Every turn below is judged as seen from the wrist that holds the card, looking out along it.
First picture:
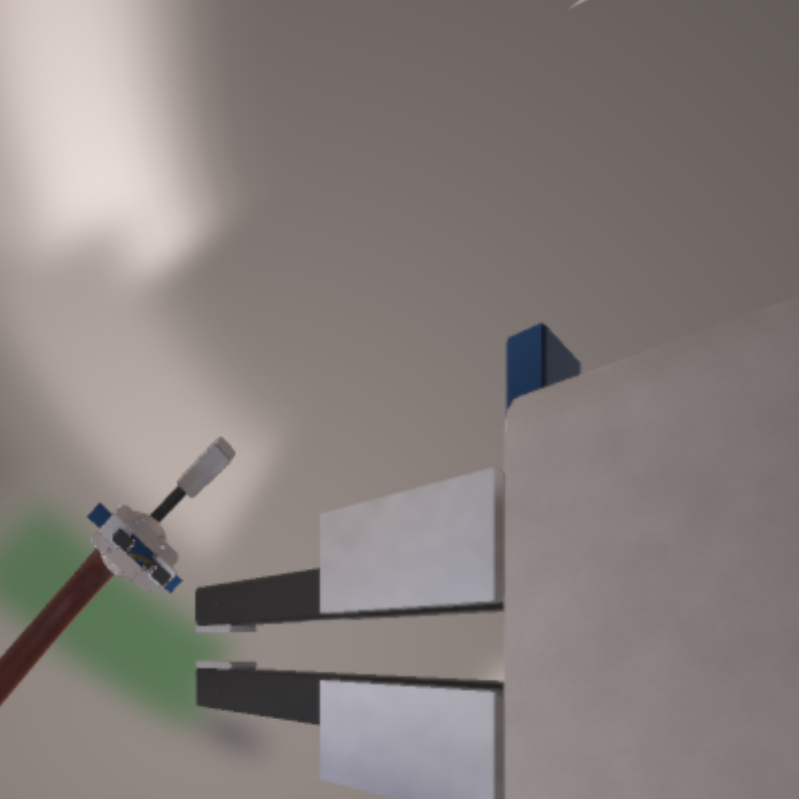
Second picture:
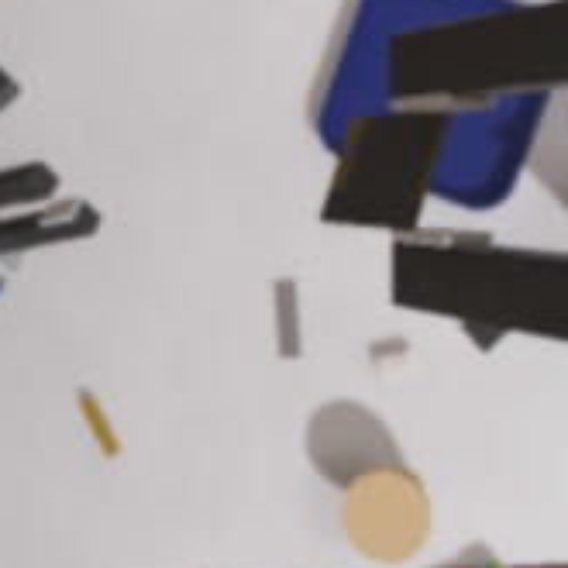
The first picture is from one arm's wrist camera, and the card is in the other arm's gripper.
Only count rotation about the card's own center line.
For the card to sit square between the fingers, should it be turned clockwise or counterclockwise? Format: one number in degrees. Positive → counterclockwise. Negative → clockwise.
21.5
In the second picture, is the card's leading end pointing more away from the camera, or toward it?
Away
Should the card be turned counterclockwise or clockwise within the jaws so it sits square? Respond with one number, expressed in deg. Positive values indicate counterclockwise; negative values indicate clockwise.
21.5
